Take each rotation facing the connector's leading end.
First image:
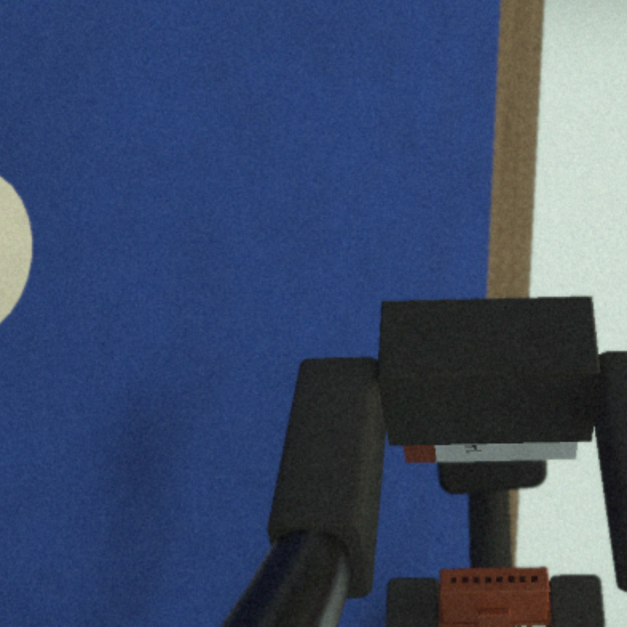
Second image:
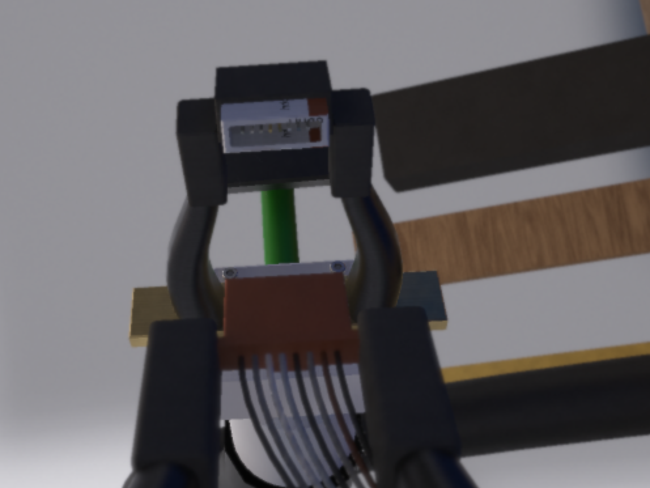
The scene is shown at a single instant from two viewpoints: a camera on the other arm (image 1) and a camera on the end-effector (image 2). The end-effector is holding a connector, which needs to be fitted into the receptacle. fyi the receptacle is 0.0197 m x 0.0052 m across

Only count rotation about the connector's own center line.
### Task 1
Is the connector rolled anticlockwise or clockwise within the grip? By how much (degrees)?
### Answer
0°
